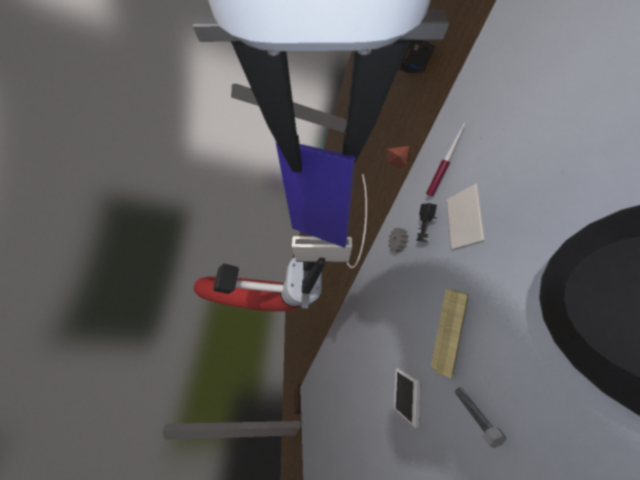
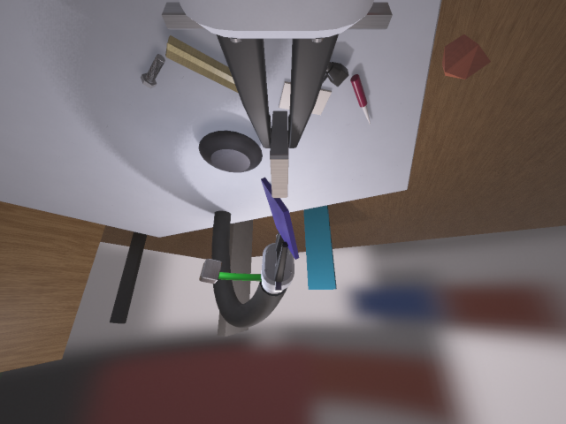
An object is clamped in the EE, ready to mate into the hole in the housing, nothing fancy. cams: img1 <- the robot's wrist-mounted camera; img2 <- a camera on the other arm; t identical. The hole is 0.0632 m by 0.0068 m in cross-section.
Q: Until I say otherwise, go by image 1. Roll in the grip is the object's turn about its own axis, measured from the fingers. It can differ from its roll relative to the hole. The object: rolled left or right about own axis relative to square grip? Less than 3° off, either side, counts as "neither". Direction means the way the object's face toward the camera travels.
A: left
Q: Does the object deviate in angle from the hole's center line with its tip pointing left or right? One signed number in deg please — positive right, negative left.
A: +1
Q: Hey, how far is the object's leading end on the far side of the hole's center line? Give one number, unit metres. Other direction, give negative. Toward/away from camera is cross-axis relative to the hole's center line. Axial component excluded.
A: -0.0075
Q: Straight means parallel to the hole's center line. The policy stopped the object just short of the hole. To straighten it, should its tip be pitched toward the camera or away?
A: Its tip should be pitched away from the camera.
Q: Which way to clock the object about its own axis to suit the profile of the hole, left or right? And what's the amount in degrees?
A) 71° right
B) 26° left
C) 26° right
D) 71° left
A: C
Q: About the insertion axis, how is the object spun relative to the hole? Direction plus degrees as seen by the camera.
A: CW 26°
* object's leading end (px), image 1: (318, 236)
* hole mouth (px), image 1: (322, 241)
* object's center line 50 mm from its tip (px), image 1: (316, 199)
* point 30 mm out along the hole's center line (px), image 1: (322, 227)
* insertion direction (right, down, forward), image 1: [0.01, 0.50, 0.87]
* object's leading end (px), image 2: (273, 193)
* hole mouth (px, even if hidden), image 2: (280, 172)
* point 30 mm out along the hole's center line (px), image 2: (280, 193)
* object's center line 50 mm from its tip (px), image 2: (281, 221)
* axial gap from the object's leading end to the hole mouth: 0.0254 m
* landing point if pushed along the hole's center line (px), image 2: (272, 174)
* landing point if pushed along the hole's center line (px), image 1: (319, 247)
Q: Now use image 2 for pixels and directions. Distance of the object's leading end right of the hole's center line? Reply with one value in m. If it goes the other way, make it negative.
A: -0.0078
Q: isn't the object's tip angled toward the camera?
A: no
